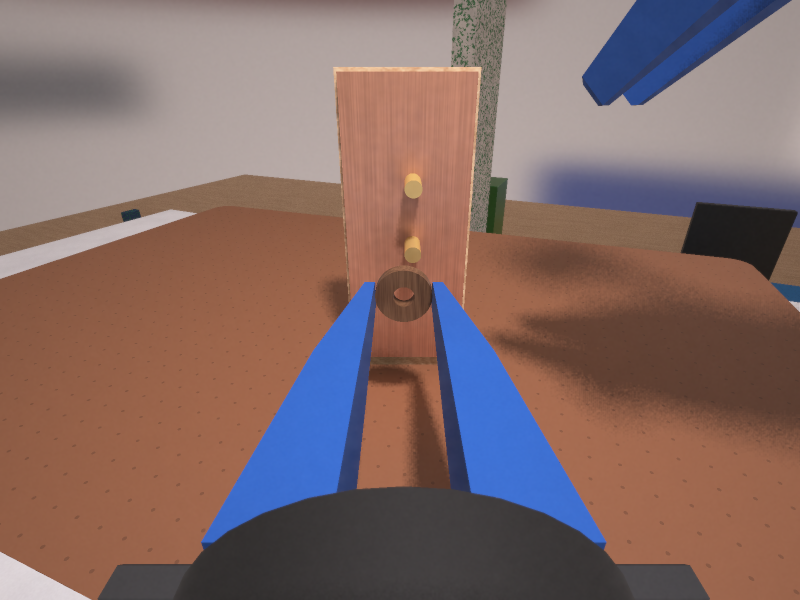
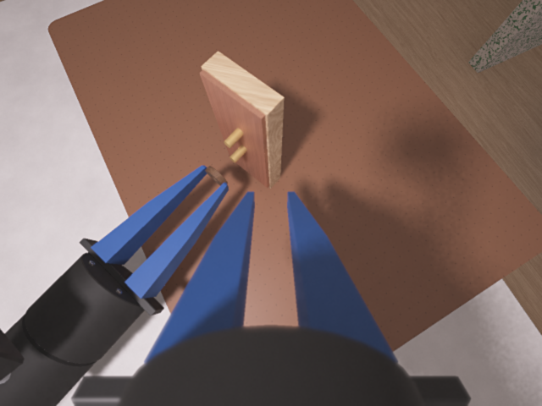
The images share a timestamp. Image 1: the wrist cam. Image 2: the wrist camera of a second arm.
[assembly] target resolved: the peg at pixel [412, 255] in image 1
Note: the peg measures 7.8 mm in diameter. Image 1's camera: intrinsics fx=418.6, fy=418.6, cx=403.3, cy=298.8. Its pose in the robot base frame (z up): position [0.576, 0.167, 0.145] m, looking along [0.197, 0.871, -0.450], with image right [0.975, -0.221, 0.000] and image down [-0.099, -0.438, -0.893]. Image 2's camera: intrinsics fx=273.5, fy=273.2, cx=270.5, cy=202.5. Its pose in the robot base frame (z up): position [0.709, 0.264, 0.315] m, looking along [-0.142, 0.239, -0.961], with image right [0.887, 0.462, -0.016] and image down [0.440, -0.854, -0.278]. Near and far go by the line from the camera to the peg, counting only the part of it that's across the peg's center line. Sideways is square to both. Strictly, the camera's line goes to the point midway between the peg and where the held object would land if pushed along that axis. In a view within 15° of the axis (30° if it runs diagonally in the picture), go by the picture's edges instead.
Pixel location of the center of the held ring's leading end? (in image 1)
(403, 290)

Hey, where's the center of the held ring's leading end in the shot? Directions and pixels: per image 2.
(218, 174)

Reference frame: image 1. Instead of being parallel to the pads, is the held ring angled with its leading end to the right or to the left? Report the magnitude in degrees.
1° right

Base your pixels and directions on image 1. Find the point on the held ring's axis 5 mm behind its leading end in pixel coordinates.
(403, 296)

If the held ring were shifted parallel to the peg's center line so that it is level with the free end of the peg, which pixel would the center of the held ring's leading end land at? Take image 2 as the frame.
(230, 161)

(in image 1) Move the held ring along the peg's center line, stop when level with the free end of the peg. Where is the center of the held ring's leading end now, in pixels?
(403, 274)

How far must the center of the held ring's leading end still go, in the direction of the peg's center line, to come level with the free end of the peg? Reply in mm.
17.8 mm

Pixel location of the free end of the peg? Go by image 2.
(232, 160)

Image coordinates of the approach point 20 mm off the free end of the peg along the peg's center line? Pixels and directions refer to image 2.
(218, 174)

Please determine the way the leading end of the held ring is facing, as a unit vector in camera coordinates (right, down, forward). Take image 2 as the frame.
[0.66, -0.73, 0.20]

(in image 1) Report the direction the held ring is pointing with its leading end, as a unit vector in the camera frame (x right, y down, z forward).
[0.01, -0.45, 0.89]

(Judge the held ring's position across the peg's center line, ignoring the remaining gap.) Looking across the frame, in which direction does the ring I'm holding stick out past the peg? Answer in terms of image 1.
To the left.

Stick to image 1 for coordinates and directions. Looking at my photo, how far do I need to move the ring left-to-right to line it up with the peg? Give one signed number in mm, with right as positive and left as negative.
+4.5 mm

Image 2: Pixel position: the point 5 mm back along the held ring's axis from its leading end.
(215, 178)

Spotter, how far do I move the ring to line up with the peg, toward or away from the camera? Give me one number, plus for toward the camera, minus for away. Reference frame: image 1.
+9.7 mm

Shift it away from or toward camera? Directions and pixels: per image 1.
Toward

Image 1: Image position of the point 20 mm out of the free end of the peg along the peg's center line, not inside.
(413, 272)
